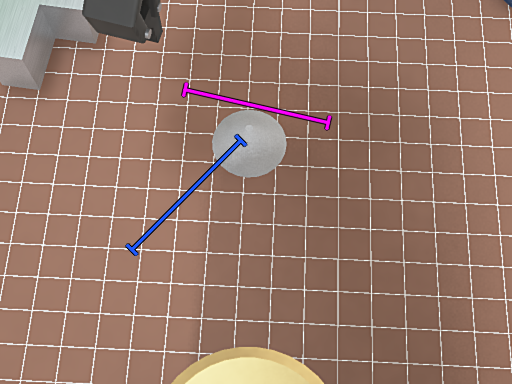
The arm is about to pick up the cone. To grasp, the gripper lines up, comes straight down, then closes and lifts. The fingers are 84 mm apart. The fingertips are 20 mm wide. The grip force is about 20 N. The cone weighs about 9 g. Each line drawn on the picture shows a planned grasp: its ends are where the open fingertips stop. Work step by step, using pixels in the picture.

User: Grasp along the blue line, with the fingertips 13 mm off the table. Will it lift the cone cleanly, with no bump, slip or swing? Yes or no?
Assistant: Open fingertips: [131, 249] and [240, 140]
Way in: a finger hits the cone at [252, 130].
Answer: No
